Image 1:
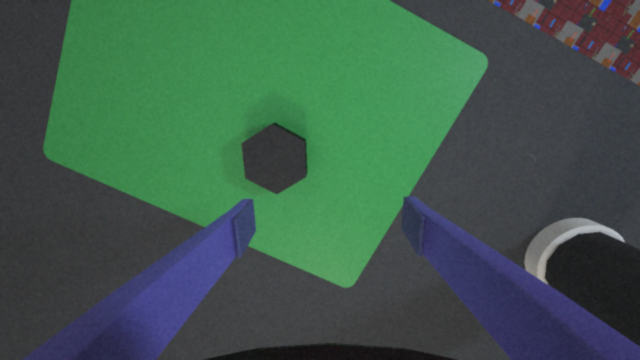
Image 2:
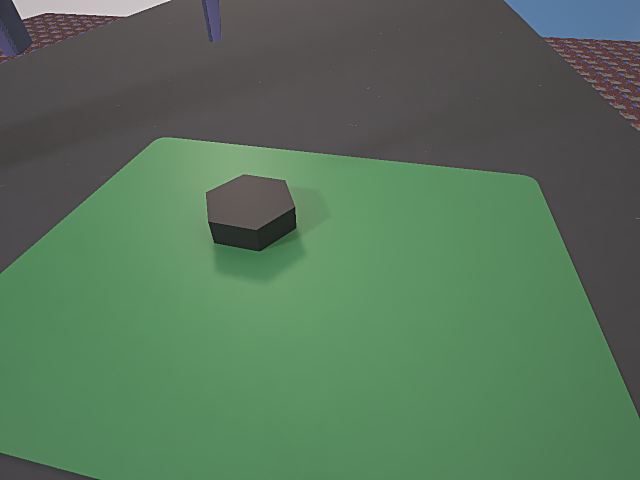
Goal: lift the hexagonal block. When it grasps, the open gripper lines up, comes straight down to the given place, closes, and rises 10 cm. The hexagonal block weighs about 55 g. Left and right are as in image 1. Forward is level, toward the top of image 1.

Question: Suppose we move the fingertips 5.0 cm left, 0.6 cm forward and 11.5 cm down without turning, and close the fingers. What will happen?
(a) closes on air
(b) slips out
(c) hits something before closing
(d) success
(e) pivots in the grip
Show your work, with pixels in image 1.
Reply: Open fingertips: (234, 163) and (320, 162)
Their height above the table: 0.7 cm
Way in: clear.
The fingers overlap it by 1.3 cm from their tips.
Width at the pads: 5.9 cm
Once gripped, the pads press on it head-on.
Weight: about 55 g
Center of mass: (276, 158), 0.5 cm horizontally from the middle of where it's gripped
The pads can hold that.
Answer: d
